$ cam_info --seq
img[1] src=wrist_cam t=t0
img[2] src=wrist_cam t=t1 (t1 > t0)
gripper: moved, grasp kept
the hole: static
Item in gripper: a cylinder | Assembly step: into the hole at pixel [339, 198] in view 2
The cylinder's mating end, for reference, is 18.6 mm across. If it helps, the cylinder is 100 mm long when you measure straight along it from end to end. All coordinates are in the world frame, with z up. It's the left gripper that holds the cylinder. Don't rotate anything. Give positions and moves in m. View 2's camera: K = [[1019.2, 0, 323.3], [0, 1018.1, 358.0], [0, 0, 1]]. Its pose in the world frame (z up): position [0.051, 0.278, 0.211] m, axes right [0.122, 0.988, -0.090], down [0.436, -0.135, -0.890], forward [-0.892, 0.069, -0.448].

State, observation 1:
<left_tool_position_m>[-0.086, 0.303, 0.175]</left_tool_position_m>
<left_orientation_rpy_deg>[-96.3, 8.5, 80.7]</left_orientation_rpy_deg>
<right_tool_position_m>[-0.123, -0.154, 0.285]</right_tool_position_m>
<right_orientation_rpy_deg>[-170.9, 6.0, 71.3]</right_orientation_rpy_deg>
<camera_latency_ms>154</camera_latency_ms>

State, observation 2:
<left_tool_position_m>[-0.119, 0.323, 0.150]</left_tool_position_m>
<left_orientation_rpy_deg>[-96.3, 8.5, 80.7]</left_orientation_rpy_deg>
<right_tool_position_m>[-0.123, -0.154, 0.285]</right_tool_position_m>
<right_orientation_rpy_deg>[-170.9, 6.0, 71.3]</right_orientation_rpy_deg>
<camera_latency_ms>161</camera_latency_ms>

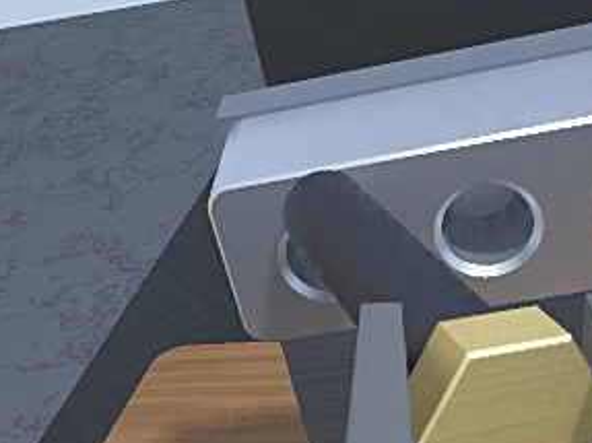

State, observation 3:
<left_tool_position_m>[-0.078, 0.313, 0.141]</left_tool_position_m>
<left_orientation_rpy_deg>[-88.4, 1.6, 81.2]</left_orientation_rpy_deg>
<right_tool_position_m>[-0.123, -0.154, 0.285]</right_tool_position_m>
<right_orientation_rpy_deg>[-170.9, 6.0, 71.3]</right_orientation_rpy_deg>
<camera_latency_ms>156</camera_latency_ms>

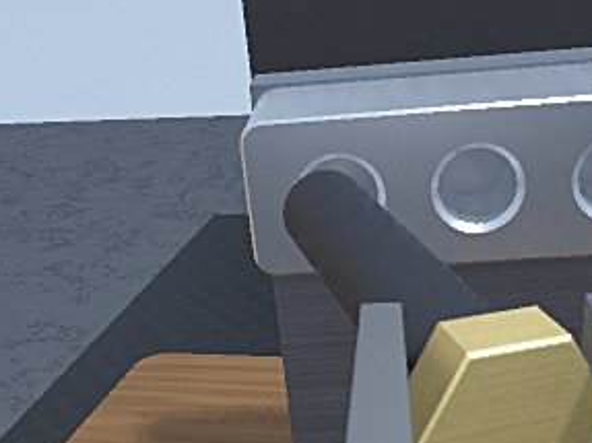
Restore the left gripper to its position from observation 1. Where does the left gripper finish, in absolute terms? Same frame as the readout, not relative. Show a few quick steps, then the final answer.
Now at [-0.078, 0.313, 0.141]
Move by [-0.008, -0.010, 0.034]
x: -0.078 - 0.008 = -0.086
y: 0.313 - 0.010 = 0.303
z: 0.141 + 0.034 = 0.175
Final answer: [-0.086, 0.303, 0.175]
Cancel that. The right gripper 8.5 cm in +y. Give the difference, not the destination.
[0.000, 0.085, 0.000]
